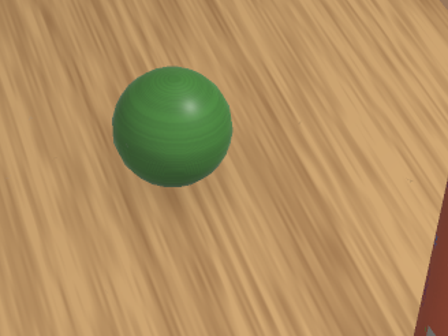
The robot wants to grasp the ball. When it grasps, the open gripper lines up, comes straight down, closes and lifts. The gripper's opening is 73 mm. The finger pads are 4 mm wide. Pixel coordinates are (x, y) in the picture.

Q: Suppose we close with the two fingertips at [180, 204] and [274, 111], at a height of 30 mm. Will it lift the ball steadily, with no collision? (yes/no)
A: no
